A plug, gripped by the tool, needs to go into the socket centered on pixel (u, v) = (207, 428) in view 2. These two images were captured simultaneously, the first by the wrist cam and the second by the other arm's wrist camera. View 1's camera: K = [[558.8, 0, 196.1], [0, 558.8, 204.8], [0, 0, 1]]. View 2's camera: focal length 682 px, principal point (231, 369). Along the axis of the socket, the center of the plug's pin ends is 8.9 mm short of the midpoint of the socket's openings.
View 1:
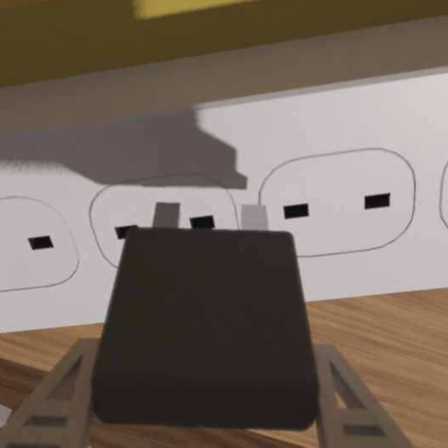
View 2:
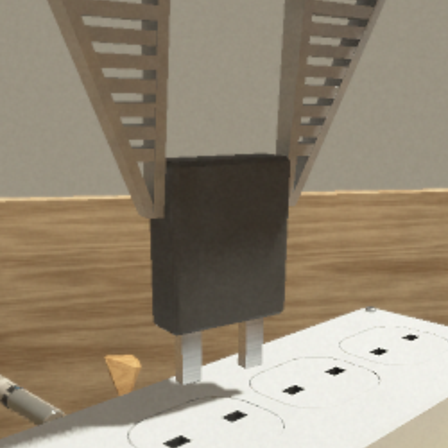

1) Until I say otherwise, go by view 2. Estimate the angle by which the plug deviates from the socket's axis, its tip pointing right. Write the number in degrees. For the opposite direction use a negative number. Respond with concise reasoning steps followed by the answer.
Tip at (220, 373)
50 mm back along its center line: (221, 200)
If it were straight, that would be at (221, 200)
The difference has a component of 0.0 px left
At about 3.75 px/mm, that's 0.0 / 3.75 = 0.0 mm
Its tail end leans asin(0.0 / 50) = 0° that way
So: 0

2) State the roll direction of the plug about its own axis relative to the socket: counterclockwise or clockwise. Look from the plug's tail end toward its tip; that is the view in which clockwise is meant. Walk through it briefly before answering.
Across its tip, its midline runs from (179, 384) to (258, 363)
Matched to the socket, that would run from (184, 387) to (252, 361)
So it's rolled about 11° clockwise
So: clockwise

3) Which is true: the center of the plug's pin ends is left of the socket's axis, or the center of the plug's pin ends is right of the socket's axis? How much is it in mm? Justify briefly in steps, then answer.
Tip at (220, 373), socket at (207, 428)
Gap along the axis ≈ 8.9 mm
Pushed straight in, it lands at (220, 401)
Its miss has a component of 12.7 px right
Scale that way ≈ 3.49 px/mm
Offset = 12.7 / 3.49 = 3.6 mm
So: 3.6 mm right

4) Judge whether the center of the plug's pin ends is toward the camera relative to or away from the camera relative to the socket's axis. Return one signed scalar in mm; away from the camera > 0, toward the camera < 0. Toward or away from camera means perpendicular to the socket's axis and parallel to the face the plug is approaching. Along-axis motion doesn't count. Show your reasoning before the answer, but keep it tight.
View 2: tip at (220, 373), socket at (207, 428)
View 1: tip at (210, 208), socket at (164, 227)
Let g be the gap along the axis, d the offset away from view 2's camera, and s the offset to the right in view 2
s ≈ 3.6 mm
In view 2 it looks 16.2 mm out along the axis: 0.89 g + 0.46 d = 16.2
In view 1 it looks -6.6 mm out along the axis: 0.59 g - 0.73 d + 0.35 s = -6.6
Solving: g = 8.9 mm, d = 18.0 mm
So: 18.0
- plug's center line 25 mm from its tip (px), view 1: (208, 270)
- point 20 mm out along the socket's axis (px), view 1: (157, 272)
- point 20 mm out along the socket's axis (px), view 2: (207, 360)
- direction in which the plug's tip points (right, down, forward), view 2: [-0.01, 0.93, 0.38]
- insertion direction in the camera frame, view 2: [-0.01, 0.93, 0.38]
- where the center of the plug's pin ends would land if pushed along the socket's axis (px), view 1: (211, 190)
